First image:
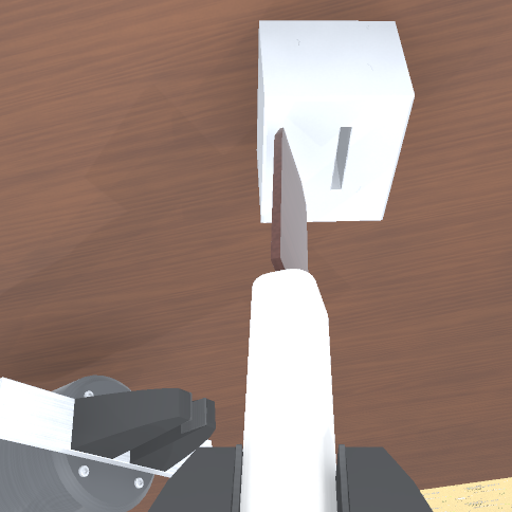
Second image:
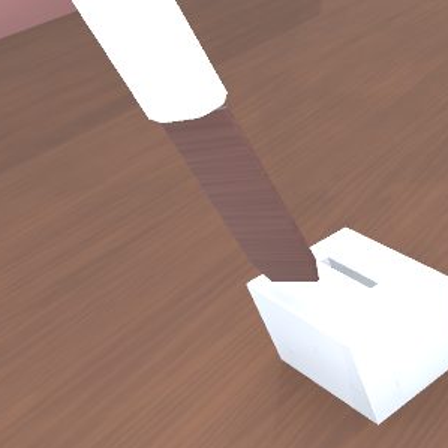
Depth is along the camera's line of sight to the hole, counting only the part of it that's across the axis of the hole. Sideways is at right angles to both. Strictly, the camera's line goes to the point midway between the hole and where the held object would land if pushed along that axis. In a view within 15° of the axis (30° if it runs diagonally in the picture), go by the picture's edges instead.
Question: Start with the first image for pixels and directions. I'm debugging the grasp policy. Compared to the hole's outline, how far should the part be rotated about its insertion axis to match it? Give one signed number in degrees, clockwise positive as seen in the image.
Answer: 18°

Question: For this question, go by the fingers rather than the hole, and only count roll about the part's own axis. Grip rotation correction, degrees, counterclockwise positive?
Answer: -15°

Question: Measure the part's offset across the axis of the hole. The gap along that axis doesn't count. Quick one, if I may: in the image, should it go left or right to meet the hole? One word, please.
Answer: right

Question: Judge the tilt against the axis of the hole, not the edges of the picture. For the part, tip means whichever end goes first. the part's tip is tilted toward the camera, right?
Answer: no

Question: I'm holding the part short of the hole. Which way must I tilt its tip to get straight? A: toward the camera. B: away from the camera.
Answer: A

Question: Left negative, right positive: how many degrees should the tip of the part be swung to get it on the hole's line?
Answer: -3°

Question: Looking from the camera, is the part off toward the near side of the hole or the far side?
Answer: Near side
